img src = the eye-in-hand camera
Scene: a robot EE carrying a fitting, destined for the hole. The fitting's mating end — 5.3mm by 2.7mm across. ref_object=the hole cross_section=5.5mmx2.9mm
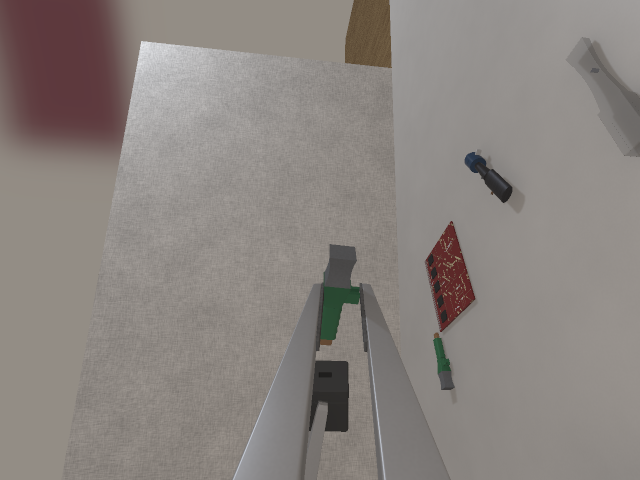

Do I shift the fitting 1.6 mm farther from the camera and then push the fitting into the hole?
No. That move goes the wrong way. Swing the fitting's back end 8° left and 9° farther from the camera, pivoting on its tip. Roll it 3° clockwise, as seen from its back end. Move the fitting 1.6 mm closer to the camera. Then guide it straight in.
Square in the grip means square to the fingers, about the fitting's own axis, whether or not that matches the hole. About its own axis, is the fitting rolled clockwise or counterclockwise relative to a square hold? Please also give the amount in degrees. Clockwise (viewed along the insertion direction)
Counterclockwise, 3°
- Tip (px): [324, 342]
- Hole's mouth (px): [325, 374]
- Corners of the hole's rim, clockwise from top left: [318, 372], [331, 372], [331, 377], [318, 377]
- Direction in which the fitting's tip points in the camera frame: [-0.14, 0.84, 0.53]
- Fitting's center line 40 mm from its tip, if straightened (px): [323, 255]
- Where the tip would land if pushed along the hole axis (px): [325, 371]
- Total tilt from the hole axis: 12°
